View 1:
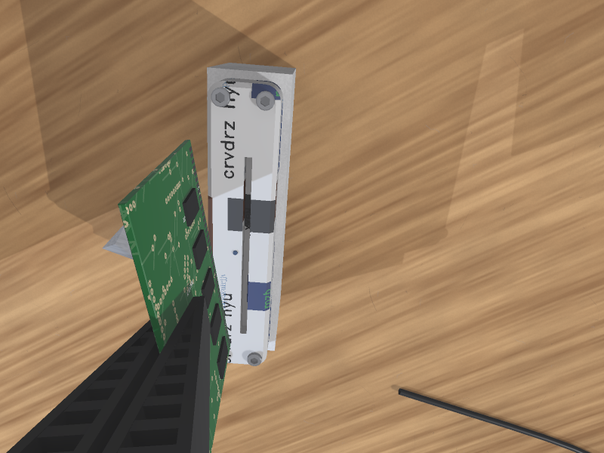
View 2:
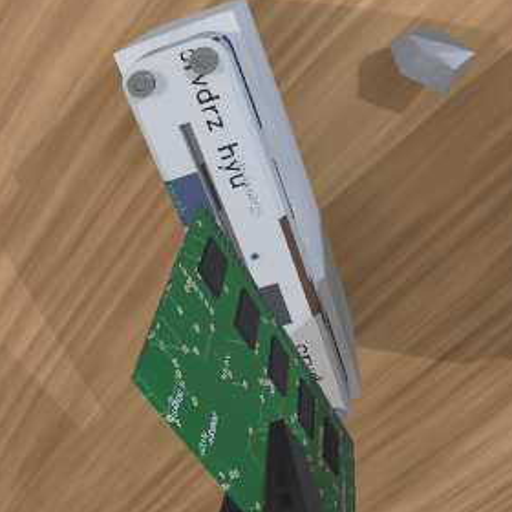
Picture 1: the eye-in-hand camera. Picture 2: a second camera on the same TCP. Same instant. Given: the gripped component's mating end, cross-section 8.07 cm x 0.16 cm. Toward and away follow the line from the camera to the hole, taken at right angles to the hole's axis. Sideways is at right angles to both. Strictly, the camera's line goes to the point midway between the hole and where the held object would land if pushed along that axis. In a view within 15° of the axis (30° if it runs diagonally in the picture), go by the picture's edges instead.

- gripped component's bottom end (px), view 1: (210, 252)
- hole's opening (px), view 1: (245, 253)
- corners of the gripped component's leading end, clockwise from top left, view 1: (186, 145), (191, 145), (229, 340), (225, 340)
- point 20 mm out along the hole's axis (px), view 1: (238, 277)
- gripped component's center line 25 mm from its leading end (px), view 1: (197, 289)
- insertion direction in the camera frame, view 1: [0.01, -0.39, 0.92]
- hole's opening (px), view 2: (239, 260)
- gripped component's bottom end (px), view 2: (286, 336)
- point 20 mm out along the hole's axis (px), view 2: (234, 298)
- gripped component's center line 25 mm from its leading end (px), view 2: (280, 404)
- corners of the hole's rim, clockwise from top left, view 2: (178, 127), (190, 123), (289, 371), (279, 373)
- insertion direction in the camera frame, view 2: [0.02, -0.67, 0.74]
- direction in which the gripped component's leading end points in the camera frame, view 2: [0.06, -0.69, 0.73]
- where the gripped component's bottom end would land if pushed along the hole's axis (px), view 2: (286, 286)
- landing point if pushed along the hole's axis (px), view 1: (223, 225)

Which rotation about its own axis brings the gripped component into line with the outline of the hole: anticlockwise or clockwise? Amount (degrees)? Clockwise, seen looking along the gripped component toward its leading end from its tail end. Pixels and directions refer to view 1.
clockwise, 10 deg

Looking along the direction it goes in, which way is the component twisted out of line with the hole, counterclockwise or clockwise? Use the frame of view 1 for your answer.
It's twisted 10° counterclockwise out of line.

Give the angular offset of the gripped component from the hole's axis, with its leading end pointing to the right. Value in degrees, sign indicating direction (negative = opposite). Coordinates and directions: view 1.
-3

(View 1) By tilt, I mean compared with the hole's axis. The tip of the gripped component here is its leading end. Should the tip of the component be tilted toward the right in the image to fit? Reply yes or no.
yes

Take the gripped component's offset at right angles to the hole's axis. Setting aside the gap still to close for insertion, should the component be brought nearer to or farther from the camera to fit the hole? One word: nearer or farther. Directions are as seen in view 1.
farther

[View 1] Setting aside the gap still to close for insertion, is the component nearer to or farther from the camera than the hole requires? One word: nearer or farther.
nearer

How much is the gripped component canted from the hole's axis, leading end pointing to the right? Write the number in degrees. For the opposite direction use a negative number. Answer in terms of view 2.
3

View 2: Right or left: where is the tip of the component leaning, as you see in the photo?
right
